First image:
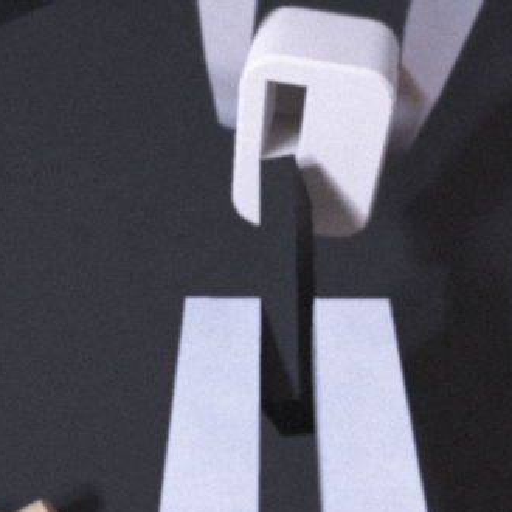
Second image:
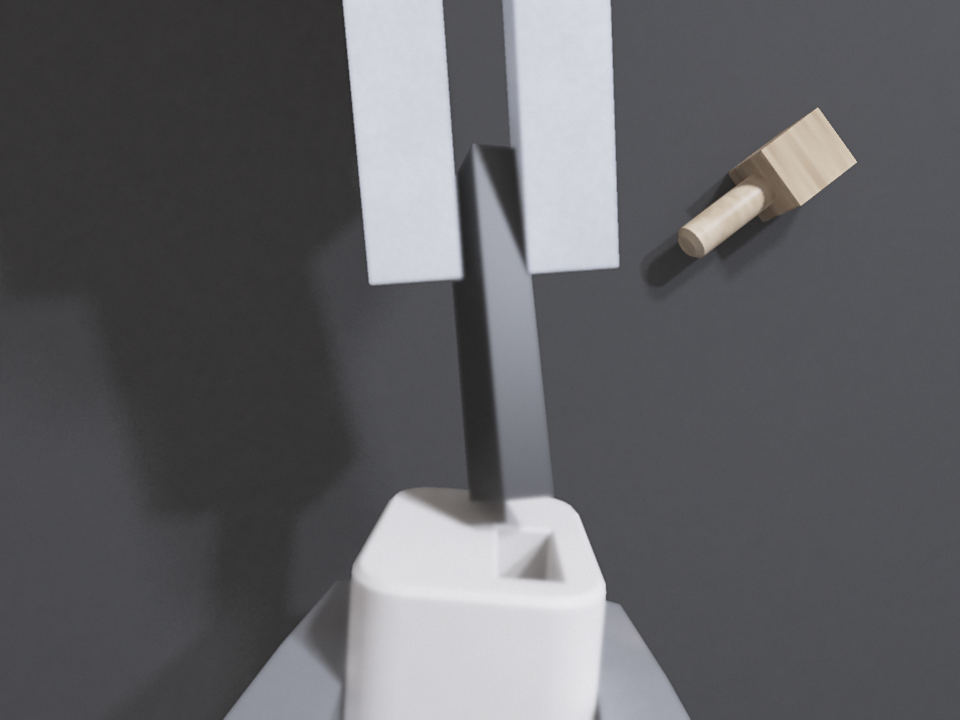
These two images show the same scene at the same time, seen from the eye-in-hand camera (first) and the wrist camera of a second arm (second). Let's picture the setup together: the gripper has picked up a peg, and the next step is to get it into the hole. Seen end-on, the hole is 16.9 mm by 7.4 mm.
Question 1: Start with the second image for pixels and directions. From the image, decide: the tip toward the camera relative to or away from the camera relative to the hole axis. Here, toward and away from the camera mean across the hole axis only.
away
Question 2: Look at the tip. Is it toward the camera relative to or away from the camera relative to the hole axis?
away
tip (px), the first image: (287, 183)
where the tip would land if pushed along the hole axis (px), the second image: (507, 521)
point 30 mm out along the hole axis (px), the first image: (260, 219)
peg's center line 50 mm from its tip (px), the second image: (479, 179)
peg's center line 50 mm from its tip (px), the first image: (289, 413)
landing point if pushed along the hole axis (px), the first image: (289, 174)
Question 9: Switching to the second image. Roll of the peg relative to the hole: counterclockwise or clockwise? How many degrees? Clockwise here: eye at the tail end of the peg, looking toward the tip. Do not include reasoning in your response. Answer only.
counterclockwise, 19 degrees
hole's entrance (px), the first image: (283, 125)
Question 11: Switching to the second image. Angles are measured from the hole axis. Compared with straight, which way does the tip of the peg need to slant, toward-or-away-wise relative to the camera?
Away from the camera
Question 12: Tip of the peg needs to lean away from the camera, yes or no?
Yes
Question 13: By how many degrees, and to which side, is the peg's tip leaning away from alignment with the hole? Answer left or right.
10 degrees, right
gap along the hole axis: 3.2 mm
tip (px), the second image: (508, 499)
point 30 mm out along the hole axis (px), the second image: (545, 315)
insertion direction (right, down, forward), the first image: [0.13, -0.74, 0.66]
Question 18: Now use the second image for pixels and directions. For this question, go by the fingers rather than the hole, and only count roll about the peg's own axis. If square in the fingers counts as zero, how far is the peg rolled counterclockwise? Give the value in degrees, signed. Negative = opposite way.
15
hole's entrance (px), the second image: (526, 550)
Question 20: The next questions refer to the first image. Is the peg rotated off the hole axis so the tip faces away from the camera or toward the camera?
toward
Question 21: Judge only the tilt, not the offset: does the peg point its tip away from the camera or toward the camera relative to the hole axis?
toward
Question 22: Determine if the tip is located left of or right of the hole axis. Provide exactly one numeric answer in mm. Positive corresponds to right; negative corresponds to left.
3.3
